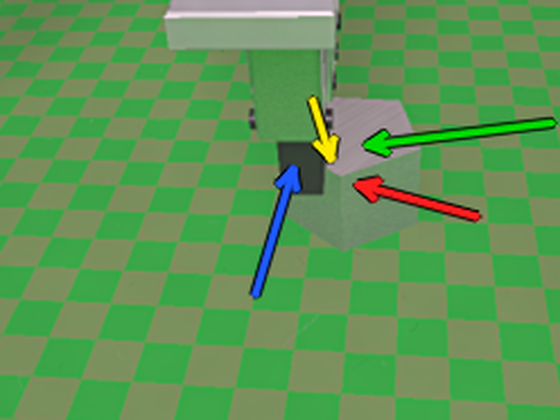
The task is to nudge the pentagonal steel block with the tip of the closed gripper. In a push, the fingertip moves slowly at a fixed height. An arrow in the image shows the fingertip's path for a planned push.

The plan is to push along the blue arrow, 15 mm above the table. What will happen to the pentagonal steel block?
It slides, and turns clockwise by about 35° (seen from above).
